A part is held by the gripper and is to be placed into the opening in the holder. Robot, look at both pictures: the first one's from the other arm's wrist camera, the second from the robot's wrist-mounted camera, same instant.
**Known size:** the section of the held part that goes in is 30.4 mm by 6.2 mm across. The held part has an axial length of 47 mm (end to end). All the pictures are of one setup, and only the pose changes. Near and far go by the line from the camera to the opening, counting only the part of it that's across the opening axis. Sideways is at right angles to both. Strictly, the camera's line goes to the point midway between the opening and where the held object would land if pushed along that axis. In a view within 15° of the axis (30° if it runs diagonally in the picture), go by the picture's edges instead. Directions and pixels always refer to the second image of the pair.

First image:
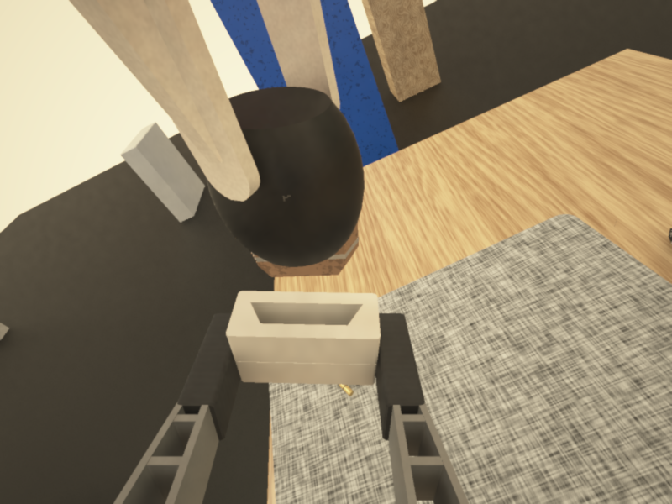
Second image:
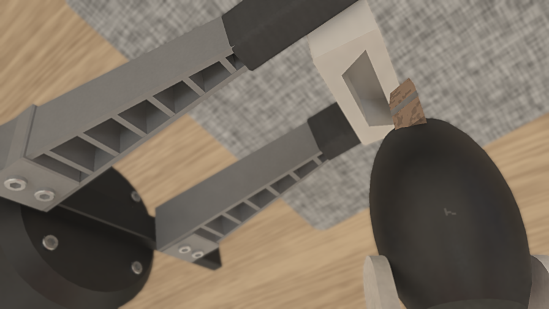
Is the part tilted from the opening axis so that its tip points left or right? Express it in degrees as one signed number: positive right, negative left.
5
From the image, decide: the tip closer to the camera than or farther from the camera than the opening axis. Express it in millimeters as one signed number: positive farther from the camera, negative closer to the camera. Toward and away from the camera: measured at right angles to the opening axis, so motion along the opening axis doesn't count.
0
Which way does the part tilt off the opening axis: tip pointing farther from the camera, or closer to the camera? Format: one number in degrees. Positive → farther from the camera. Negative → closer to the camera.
4
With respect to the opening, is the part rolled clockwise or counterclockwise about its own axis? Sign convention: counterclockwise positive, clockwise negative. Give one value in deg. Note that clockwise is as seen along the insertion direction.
0
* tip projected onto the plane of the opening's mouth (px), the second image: (397, 85)
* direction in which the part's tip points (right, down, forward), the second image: [0.00, -0.80, 0.60]

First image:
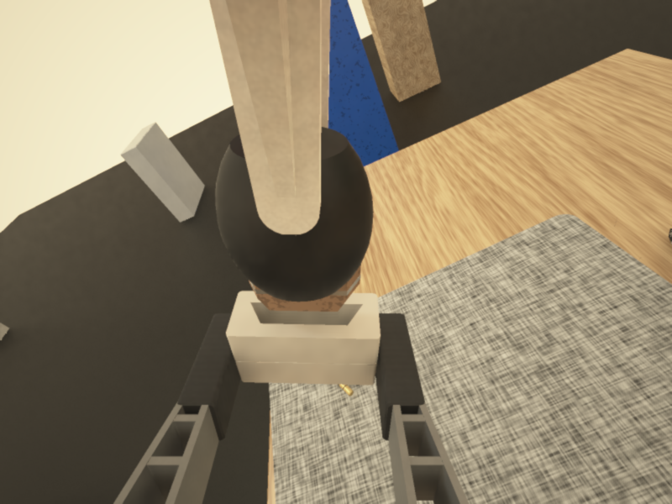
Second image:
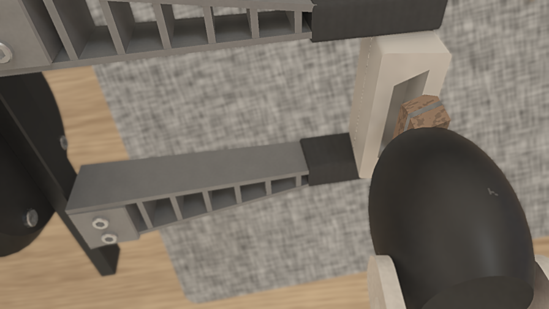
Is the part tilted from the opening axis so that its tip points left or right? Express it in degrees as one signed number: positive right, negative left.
0
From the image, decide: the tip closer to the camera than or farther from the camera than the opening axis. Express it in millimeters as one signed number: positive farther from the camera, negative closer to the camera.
0
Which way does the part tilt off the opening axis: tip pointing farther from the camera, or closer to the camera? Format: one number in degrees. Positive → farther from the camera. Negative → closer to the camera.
0
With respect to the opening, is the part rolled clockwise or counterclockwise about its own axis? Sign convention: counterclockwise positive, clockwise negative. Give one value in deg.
0
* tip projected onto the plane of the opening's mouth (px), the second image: (399, 124)
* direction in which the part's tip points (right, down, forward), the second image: [0.00, -0.67, 0.74]

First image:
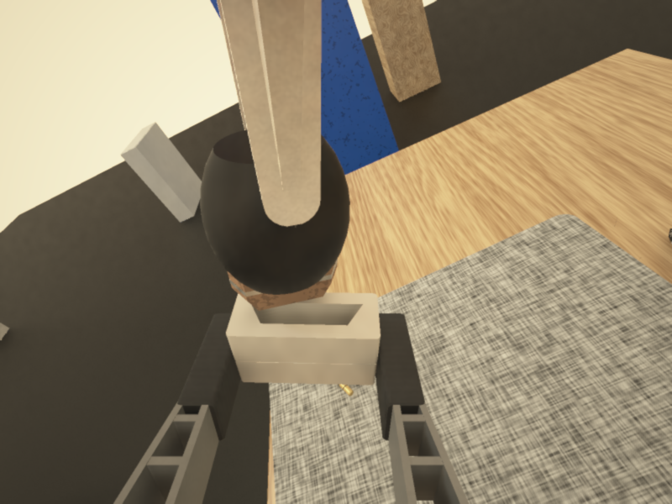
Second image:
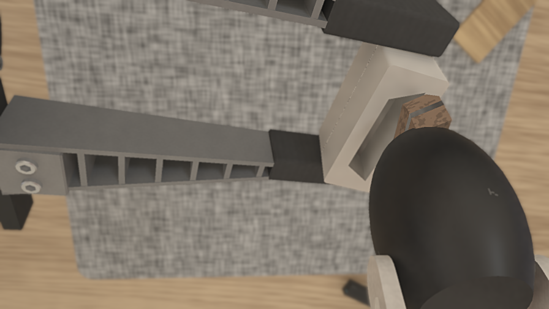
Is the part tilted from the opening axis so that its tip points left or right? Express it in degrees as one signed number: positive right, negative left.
0
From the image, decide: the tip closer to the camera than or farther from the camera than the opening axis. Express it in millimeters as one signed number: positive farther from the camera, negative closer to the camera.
-1
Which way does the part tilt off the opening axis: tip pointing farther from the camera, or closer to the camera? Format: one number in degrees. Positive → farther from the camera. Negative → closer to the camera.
0
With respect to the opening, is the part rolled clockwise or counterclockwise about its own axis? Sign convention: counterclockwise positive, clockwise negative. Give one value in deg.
18
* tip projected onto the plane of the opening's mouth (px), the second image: (402, 129)
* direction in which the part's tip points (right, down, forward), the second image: [0.01, -0.67, 0.74]

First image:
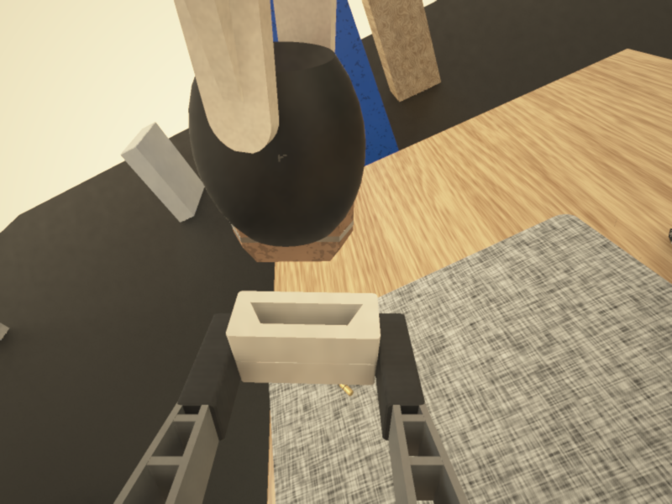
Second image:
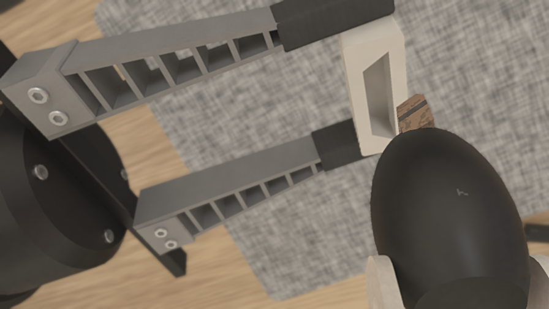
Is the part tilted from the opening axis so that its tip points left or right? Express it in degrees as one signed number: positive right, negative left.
3
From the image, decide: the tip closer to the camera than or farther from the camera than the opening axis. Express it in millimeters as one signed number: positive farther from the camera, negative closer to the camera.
-1
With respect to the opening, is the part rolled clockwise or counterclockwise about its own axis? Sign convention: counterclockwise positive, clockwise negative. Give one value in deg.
2
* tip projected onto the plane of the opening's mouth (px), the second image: (393, 94)
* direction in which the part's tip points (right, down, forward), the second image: [0.05, -0.67, 0.74]
